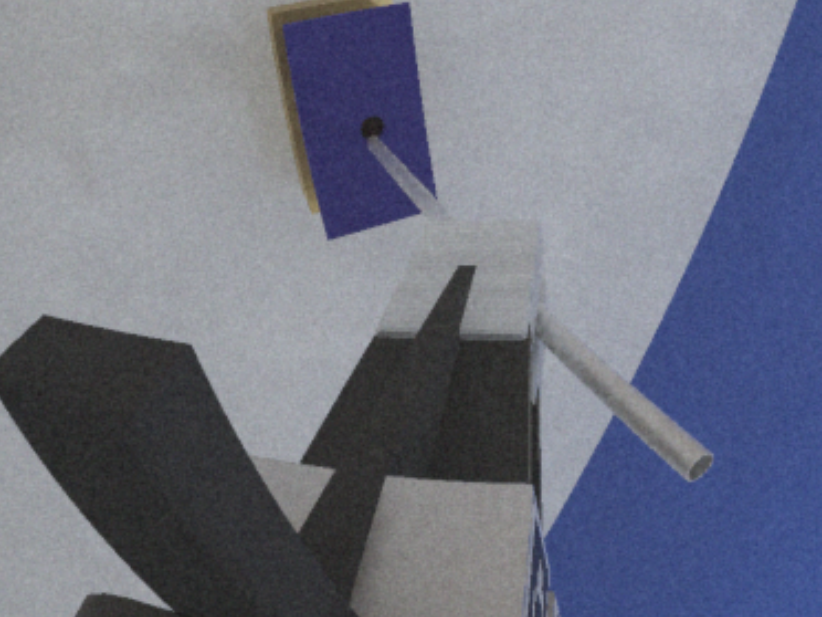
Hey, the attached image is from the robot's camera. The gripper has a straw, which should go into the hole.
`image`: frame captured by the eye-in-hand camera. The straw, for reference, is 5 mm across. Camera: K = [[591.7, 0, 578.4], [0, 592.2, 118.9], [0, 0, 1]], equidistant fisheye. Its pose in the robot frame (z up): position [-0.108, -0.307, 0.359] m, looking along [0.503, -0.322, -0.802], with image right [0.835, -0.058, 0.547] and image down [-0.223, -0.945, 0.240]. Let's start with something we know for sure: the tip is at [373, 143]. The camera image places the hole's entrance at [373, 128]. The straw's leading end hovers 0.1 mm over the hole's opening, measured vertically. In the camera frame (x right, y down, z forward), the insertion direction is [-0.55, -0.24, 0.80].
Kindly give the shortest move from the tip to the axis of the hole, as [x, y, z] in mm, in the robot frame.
[0.8, 5.0, 0.0]
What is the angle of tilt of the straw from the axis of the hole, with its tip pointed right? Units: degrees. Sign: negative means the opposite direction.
0
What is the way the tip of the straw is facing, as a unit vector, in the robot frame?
[0.00, 0.00, -1.00]
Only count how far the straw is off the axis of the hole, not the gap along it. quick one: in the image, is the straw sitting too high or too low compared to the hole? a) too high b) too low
b
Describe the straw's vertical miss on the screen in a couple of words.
Too far down
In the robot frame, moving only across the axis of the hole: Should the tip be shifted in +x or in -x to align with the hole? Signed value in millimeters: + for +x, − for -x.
0.8
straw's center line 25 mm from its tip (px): [393, 165]
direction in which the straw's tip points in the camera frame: [-0.55, -0.24, 0.80]
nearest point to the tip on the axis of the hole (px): [373, 128]
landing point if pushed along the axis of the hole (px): [373, 143]
